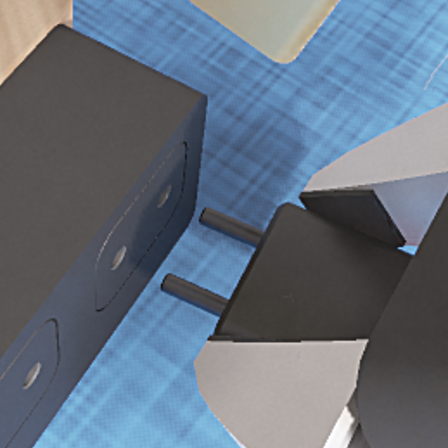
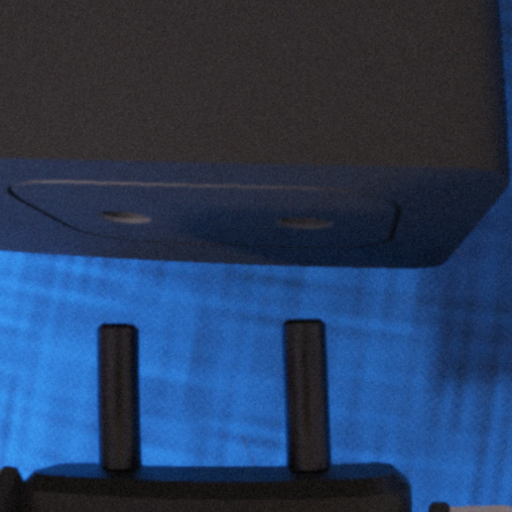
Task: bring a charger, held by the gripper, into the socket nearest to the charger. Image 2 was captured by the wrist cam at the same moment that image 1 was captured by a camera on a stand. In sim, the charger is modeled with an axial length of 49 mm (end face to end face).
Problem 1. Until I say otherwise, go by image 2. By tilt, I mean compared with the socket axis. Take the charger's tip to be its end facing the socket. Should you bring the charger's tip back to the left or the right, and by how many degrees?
The right, 4°

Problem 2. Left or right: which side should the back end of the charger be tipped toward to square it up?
Left
